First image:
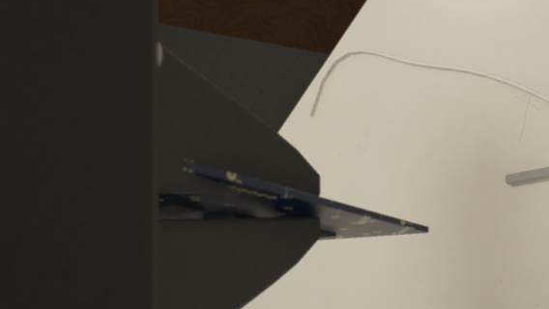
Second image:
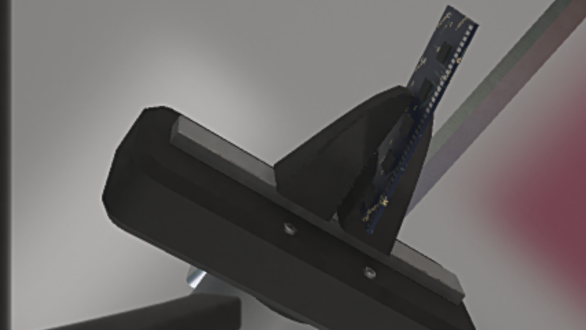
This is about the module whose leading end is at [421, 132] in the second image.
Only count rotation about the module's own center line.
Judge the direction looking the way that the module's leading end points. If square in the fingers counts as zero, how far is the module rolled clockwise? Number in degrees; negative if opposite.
9
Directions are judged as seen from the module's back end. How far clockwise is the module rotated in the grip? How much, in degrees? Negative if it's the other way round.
9
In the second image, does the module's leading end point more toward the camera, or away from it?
Toward
